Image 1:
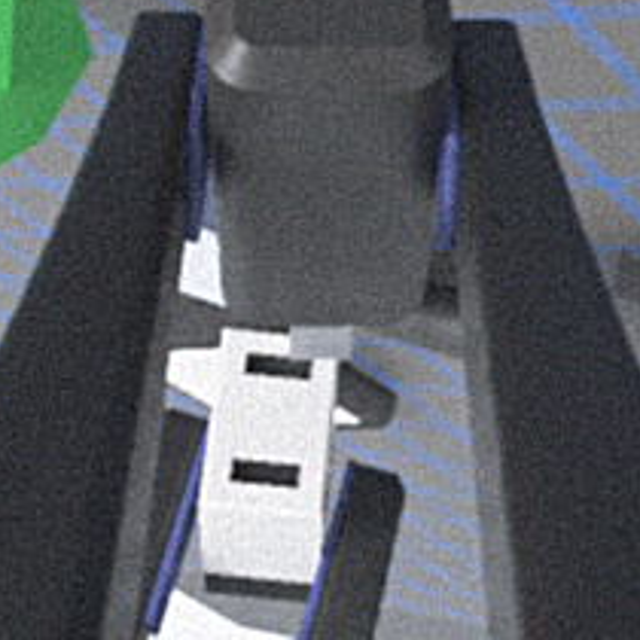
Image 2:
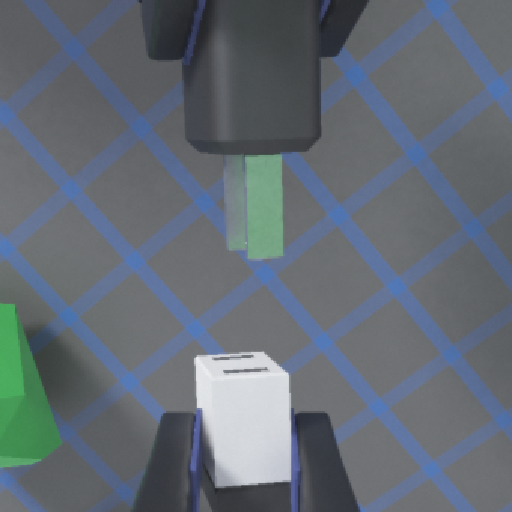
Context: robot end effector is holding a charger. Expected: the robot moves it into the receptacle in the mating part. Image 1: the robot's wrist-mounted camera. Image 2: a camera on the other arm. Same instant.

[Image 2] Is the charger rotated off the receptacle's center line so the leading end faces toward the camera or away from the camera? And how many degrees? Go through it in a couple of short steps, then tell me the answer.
If it were straight, the charger would be seen about 85° from end-on
It's seen about 82° from end-on
Its rear end leans 85 - 82 = 3° toward the camera, so its leading end points away from the camera
So: away, 3°
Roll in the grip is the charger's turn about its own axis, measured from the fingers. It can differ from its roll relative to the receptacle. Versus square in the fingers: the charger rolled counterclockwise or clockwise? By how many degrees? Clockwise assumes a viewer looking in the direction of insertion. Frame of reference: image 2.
counterclockwise, 2°
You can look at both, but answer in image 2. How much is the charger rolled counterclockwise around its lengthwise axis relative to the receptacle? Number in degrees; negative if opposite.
6
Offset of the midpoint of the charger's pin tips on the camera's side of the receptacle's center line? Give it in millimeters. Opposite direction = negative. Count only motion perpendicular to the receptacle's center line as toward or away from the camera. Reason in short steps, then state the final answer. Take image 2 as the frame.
Image 2: leading end at (254, 254), receptacle at (239, 364)
Image 1: leading end at (319, 297), receptacle at (271, 418)
Let g be the gap along the axis, d the offset away from image 2's camera, and s the offset to the right in image 2
s ≈ 3.3 mm
In image 2 it looks 19.6 mm out along the axis: 0.98 g + 0.19 d = 19.6
In image 1 it looks 12.3 mm out along the axis: 0.43 g + 0.87 d - 0.25 s = 12.3
Solving: g = 18.9 mm, d = 5.8 mm
So: -5.8
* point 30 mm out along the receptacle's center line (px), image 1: (272, 284)
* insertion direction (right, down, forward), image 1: [-0.03, 0.63, 0.78]
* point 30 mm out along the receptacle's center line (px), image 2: (232, 192)
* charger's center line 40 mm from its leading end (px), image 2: (247, 18)
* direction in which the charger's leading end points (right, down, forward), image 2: [0.03, 0.97, 0.25]
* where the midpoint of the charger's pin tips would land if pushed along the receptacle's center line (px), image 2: (257, 357)
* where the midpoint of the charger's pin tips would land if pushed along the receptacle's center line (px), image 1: (315, 379)
